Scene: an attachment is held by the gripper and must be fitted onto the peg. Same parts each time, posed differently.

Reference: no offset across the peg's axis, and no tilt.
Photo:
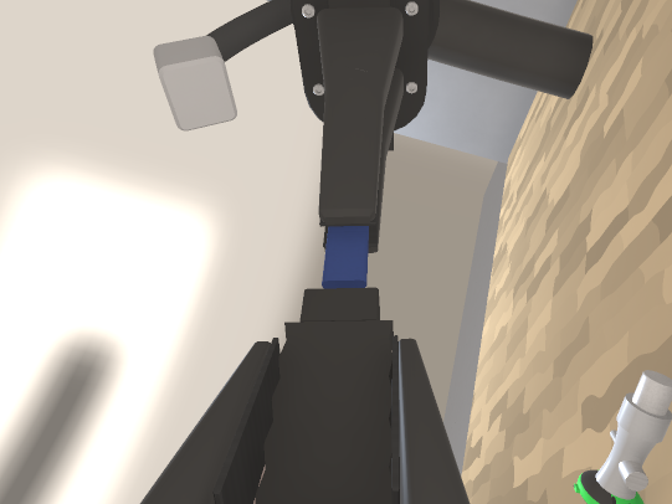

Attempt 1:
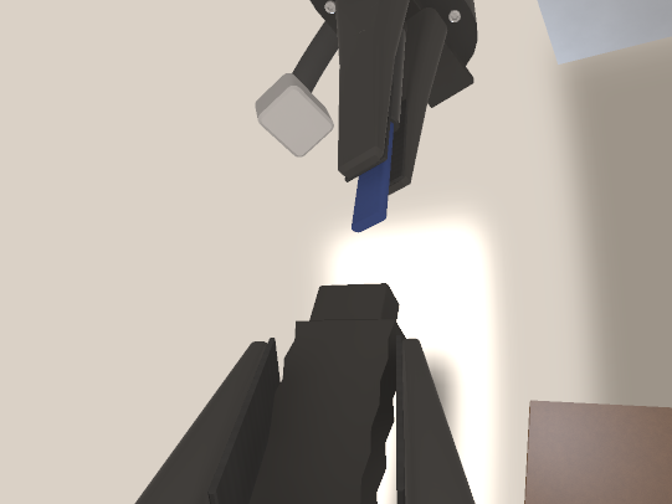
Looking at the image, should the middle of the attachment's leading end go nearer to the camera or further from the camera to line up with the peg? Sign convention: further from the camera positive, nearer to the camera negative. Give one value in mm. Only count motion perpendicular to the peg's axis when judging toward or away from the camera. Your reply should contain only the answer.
0.0
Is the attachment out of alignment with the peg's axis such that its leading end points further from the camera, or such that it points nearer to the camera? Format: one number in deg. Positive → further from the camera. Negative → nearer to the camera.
-6
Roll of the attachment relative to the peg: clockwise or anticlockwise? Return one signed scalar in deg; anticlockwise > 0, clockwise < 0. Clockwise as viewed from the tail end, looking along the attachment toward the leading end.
-20
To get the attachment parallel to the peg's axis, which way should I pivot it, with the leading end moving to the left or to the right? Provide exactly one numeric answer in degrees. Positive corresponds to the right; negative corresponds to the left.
-6
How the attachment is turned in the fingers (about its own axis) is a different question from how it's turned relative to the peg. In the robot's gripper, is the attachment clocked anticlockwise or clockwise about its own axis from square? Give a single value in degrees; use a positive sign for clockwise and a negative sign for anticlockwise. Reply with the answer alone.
-17
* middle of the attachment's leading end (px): (359, 295)

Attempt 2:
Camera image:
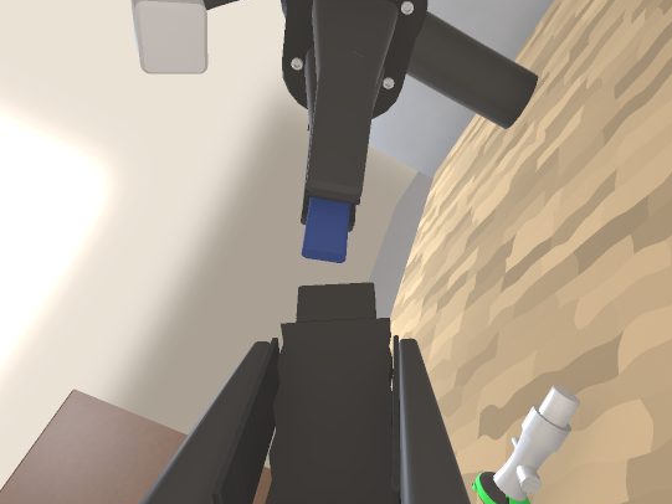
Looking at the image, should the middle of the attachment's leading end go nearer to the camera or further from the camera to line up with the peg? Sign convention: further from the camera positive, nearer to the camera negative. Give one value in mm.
-0.5
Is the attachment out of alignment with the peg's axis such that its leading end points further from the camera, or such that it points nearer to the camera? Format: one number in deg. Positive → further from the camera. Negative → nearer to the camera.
-7
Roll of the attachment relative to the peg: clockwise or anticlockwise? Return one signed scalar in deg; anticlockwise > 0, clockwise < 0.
14
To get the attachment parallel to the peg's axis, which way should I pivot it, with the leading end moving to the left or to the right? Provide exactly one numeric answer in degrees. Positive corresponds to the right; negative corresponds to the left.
3
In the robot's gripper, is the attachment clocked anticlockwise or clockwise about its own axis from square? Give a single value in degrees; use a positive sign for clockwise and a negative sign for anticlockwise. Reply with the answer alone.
0
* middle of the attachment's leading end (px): (338, 294)

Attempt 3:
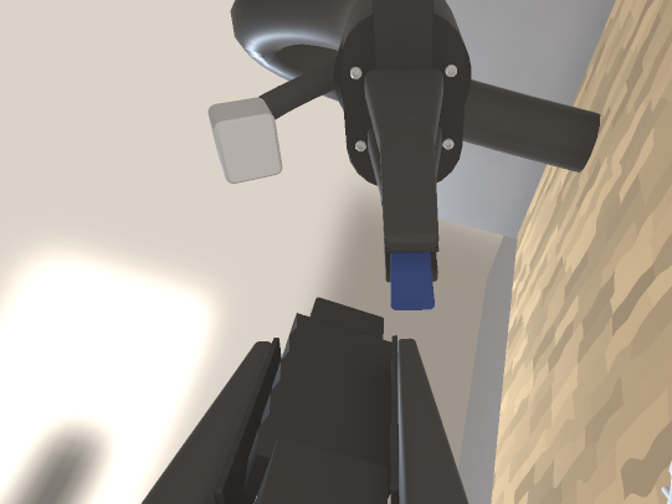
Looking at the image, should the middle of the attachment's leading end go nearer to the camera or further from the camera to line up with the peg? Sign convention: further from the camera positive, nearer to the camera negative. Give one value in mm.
-2.1
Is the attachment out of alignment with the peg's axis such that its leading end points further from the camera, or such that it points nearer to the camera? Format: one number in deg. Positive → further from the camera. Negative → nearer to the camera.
13
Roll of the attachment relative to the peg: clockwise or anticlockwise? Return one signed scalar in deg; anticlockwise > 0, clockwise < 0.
-21
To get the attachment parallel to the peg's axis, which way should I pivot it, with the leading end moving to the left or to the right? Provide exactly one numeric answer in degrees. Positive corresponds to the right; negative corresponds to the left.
-1
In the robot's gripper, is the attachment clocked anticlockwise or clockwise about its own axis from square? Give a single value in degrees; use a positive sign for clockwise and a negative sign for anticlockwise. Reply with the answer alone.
21
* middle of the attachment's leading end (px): (344, 322)

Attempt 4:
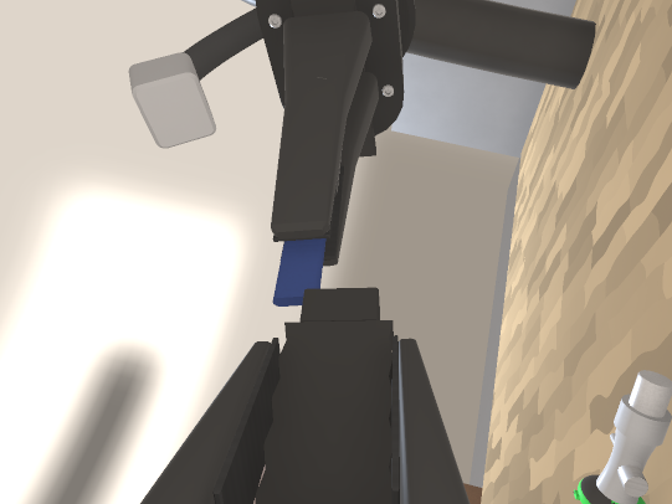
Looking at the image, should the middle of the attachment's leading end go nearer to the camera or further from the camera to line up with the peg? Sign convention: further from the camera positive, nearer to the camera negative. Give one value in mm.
2.4
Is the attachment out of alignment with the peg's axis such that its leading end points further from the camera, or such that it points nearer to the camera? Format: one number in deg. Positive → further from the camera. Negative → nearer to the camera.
0
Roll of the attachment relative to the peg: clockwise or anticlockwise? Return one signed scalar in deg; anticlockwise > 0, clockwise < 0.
-4
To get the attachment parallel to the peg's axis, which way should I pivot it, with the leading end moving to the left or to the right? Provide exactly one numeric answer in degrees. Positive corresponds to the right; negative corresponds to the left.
0
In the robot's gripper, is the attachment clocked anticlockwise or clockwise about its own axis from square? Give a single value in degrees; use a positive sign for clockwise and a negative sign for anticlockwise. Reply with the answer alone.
0
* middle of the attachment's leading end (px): (343, 300)

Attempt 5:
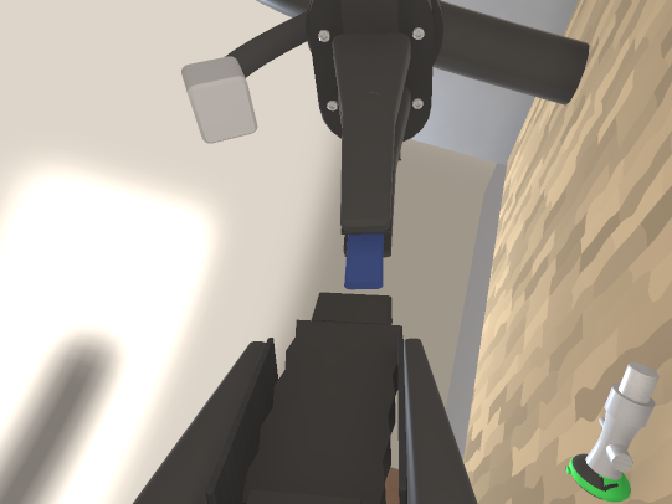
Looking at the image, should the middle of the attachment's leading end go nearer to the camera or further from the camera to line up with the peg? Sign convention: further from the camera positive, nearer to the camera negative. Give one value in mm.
13.7
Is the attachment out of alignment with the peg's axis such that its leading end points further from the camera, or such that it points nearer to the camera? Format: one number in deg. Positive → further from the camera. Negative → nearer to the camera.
8
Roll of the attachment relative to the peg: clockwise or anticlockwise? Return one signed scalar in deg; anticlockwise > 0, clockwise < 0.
0
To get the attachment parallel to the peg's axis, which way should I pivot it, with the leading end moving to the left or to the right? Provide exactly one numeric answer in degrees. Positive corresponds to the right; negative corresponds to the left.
-6
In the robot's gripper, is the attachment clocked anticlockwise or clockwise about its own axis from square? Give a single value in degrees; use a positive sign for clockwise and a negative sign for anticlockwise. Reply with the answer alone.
0
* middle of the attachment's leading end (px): (356, 307)

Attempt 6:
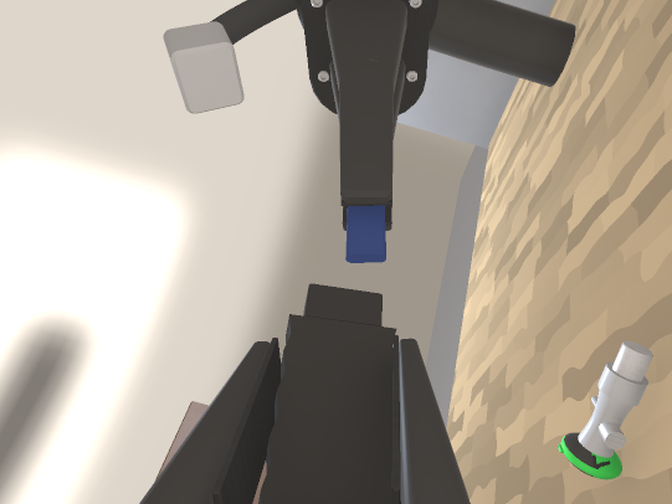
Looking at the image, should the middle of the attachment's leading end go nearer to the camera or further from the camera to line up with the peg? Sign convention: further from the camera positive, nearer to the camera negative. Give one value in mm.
6.0
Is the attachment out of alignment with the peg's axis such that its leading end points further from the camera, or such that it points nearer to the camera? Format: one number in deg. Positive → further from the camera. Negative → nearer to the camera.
2
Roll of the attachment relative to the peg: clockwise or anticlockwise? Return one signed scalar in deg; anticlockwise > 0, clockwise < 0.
-13
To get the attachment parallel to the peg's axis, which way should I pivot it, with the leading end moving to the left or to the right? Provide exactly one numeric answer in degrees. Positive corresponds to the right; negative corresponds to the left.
-2
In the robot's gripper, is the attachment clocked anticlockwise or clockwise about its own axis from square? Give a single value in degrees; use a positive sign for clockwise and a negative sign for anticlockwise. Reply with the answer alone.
15
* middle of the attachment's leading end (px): (343, 300)

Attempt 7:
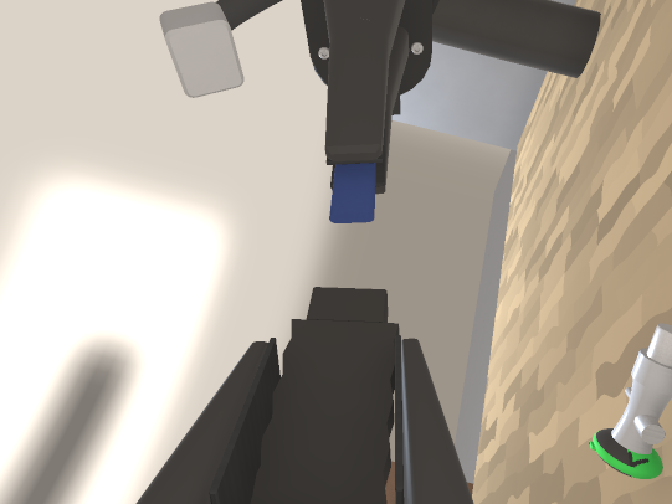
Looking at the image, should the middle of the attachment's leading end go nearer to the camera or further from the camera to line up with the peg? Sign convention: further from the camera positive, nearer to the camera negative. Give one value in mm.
-11.7
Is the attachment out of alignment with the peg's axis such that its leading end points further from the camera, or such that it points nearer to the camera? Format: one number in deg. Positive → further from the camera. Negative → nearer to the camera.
-1
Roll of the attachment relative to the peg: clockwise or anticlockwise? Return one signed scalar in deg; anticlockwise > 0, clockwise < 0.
-2
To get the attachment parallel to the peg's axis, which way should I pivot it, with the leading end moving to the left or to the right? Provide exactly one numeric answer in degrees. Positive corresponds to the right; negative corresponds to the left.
-4
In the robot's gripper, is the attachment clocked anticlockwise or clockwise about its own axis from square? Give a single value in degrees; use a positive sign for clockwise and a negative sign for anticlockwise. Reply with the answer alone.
0
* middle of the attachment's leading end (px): (351, 300)
